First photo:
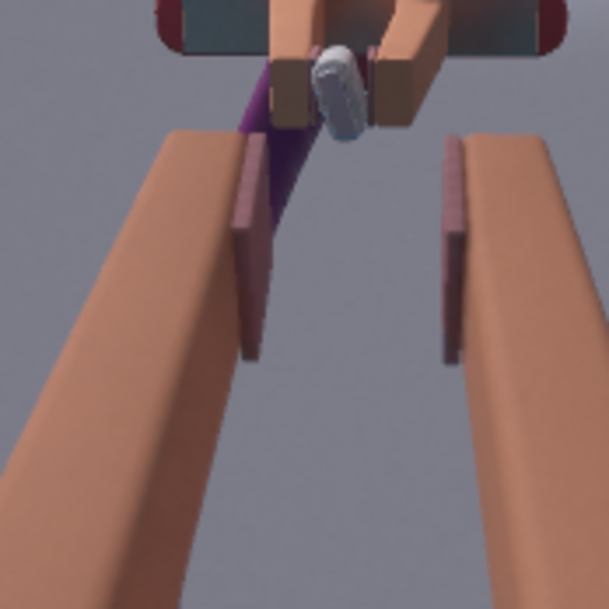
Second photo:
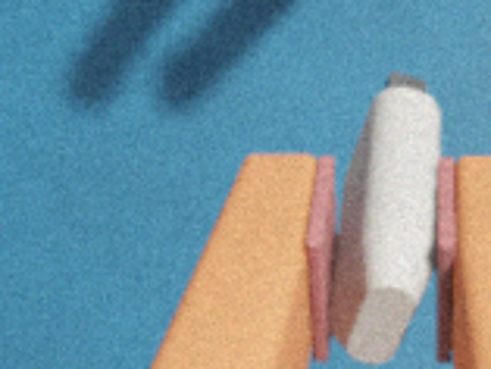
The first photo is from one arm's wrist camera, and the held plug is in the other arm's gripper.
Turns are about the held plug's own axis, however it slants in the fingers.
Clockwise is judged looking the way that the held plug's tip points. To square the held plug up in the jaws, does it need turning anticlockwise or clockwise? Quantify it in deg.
18° anticlockwise

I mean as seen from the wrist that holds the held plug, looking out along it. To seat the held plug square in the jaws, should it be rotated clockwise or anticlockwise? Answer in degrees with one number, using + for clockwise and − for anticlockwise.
-18

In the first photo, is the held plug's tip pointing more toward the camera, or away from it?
Toward

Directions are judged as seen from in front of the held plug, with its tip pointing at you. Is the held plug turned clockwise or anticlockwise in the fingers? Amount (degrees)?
18° anticlockwise

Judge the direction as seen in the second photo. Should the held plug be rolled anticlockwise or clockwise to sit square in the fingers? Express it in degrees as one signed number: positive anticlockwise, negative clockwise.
18

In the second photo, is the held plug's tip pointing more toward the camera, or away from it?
Away
